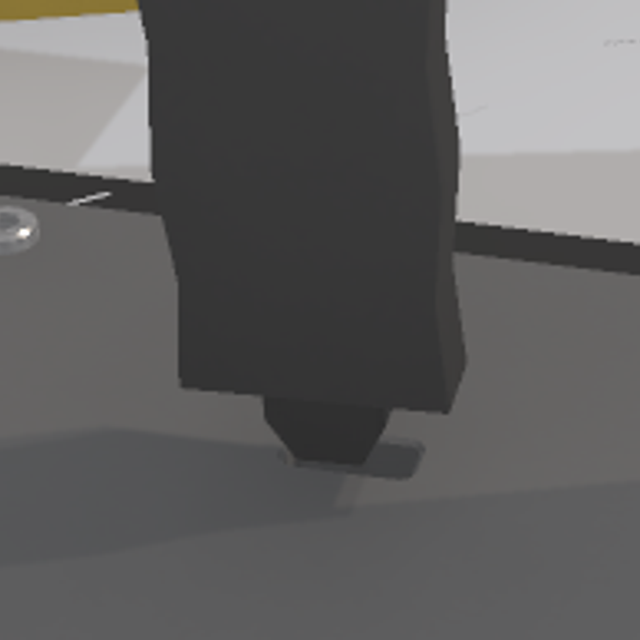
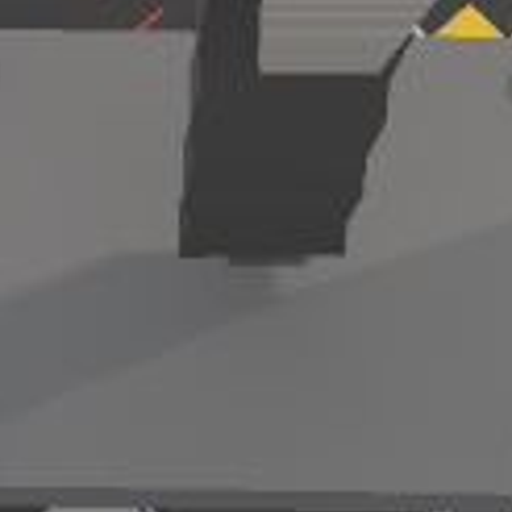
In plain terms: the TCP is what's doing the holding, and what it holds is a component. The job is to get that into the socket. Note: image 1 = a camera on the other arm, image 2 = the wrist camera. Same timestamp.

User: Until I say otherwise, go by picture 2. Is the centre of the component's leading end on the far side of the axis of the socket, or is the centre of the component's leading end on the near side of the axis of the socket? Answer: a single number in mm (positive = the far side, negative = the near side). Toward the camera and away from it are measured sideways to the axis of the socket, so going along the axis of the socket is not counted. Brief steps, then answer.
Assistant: Picture 2: leading end at (257, 253), socket at (267, 247)
Picture 1: leading end at (331, 454), socket at (351, 452)
Let g be the gap along the axis, d the offset away from picture 2's camera, and s the offset to the right in picture 2
s ≈ -0.8 mm
In picture 2 it looks -0.9 mm out along the axis: 0.38 g + 0.93 d + 0.01 s = -0.9
In picture 1 it looks -0.1 mm out along the axis: 0.78 g + 0.53 d - 0.33 s = -0.1
Solving: g = 0.3 mm, d = -1.1 mm
Answer: -1.1
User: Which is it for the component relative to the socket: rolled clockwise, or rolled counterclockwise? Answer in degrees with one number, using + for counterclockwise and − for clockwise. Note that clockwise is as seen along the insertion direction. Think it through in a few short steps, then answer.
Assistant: Across its leading end, its midline runs from (235, 254) to (278, 253)
Matched to the socket, that would run from (235, 253) to (278, 254)
So it's rolled about 1° counterclockwise
Answer: 1
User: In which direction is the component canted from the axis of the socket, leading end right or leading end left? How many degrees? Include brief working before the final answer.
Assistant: Leading end at (257, 253)
30 mm back along its center line: (280, 128)
If it were straight, that would be at (290, 131)
The difference has a component of 10.0 px left
At about 11.28 px/mm, that's 10.0 / 11.28 = 0.9 mm
Its top leans asin(0.9 / 30) = 2° that way, so its leading end points right
Answer: right, 2 deg
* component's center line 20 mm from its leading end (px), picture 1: (309, 179)
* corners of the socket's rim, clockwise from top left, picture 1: (296, 427), (422, 443), (409, 478), (279, 460)
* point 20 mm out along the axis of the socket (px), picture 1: (341, 180)
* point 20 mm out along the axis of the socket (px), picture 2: (289, 169)
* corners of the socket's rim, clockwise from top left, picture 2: (227, 231), (306, 232), (307, 264), (227, 263)
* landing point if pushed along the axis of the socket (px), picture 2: (256, 254)
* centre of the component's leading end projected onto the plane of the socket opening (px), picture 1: (331, 457)
